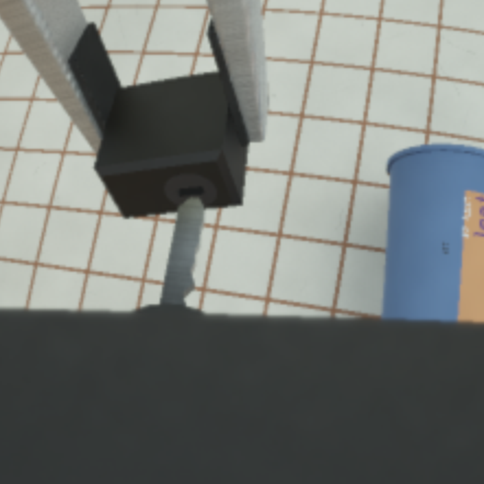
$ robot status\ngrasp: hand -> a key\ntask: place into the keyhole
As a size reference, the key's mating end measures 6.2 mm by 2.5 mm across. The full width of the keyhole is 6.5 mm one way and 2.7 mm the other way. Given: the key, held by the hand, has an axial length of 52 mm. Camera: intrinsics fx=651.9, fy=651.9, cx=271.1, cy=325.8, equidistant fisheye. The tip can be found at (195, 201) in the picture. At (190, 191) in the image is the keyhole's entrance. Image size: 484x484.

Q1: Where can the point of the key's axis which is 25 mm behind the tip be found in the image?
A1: (176, 300)
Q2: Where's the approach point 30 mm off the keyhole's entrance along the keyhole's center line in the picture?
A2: (173, 302)
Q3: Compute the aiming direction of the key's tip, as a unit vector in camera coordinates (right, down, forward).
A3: [0.08, -0.87, 0.48]
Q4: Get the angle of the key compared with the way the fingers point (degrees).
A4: 48.5°
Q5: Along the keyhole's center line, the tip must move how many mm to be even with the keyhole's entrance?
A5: 7.7 mm
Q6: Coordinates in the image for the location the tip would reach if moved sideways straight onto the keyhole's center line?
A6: (186, 217)
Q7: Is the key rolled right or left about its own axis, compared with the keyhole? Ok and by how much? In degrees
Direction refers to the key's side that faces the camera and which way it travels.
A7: Unclear from this view: probably between 4.0° left and 26.0° right. A closer look or another angle would help.
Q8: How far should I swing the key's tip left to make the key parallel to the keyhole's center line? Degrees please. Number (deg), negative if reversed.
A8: 1.5
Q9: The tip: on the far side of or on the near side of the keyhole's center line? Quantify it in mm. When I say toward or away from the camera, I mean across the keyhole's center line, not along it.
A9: Near side, 5.9 mm
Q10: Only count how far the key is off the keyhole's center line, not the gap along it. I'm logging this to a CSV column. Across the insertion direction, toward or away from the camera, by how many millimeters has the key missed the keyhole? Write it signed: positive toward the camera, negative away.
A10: 5.9
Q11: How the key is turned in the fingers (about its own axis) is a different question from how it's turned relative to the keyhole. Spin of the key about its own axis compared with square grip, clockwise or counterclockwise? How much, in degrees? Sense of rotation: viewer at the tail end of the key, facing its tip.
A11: Hard to tell from this view: somewhere between 15.0° clockwise and 15.0° counterclockwise. I'd look again from closer, or from another side.
